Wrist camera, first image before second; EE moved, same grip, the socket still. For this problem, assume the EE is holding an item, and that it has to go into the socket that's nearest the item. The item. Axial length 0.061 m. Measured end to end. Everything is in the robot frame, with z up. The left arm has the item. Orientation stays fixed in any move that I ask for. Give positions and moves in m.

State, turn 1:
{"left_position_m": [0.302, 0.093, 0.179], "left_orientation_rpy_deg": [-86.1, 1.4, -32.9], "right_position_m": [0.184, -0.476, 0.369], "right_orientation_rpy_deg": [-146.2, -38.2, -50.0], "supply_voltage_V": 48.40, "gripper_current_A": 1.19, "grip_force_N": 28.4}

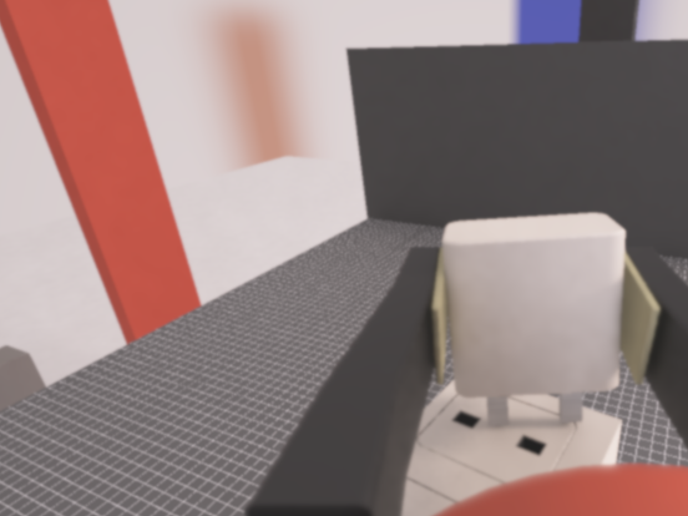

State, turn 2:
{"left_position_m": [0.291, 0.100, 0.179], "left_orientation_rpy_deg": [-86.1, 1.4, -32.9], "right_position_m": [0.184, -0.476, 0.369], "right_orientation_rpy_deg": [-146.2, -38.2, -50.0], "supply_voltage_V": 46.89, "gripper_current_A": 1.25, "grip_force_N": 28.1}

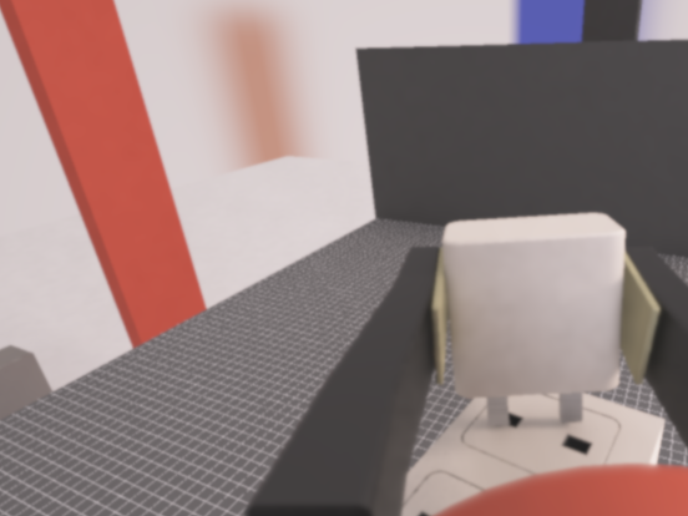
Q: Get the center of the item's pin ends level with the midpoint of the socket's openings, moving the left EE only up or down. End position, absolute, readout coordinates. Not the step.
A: [0.291, 0.100, 0.178]

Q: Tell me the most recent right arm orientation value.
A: [-146.2, -38.2, -50.0]
